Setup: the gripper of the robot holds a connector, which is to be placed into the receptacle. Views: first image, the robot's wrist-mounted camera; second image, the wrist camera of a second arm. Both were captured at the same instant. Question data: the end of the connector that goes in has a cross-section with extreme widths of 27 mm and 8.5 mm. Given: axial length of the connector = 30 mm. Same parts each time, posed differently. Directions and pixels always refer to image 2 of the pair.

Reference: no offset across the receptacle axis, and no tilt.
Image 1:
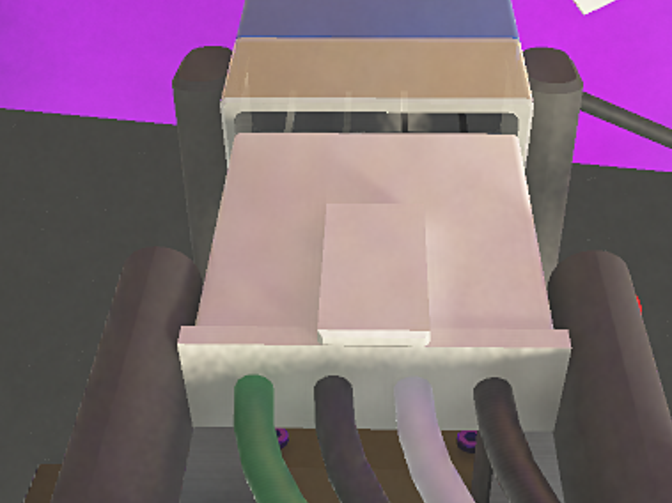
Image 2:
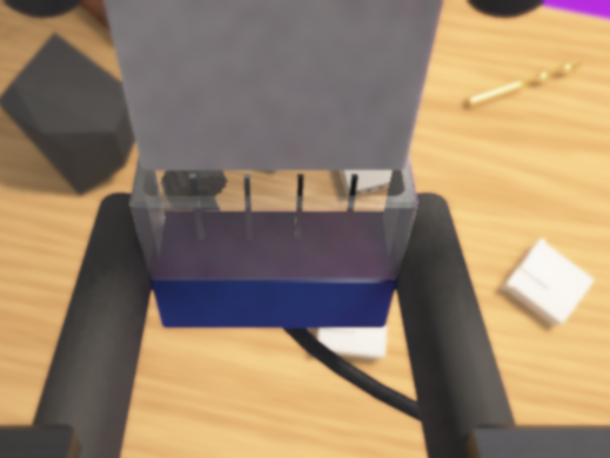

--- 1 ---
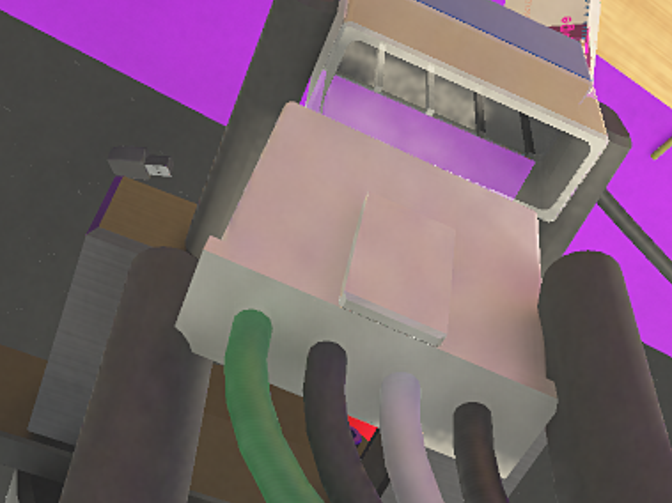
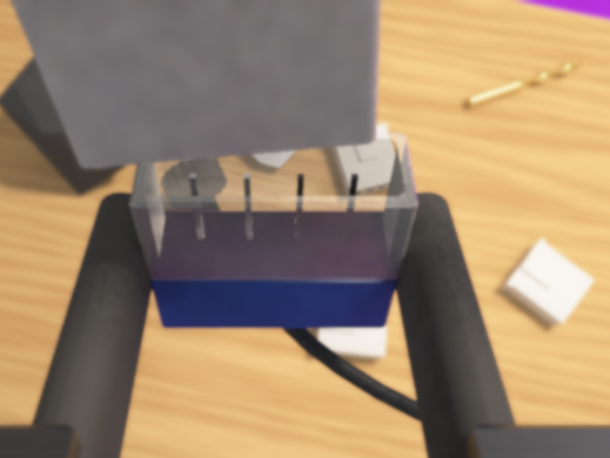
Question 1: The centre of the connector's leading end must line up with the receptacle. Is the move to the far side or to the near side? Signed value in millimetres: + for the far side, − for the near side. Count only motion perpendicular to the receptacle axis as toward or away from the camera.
4.2
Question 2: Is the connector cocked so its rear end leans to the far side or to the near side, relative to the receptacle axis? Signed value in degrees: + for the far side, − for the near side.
3

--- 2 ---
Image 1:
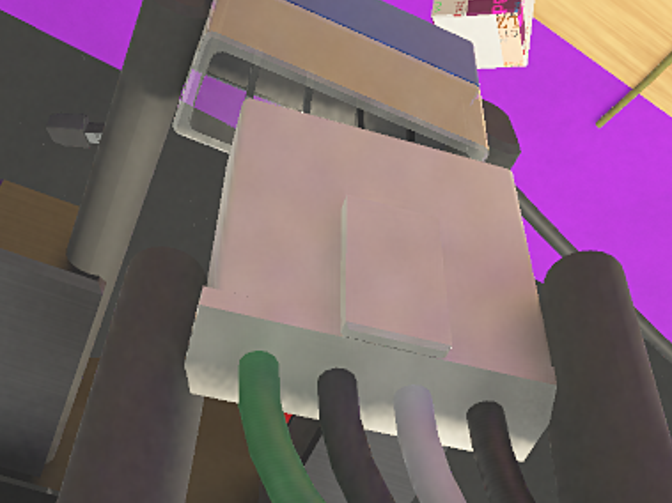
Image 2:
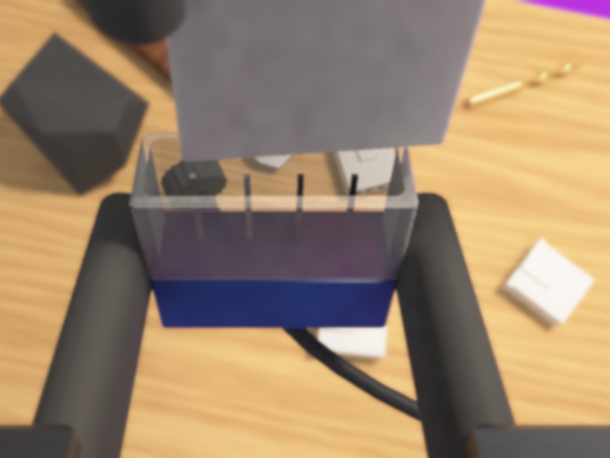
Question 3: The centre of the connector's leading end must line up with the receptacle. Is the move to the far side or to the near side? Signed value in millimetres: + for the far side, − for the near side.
-1.3
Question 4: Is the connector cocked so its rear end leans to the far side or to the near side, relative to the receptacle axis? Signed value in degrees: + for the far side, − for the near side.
0
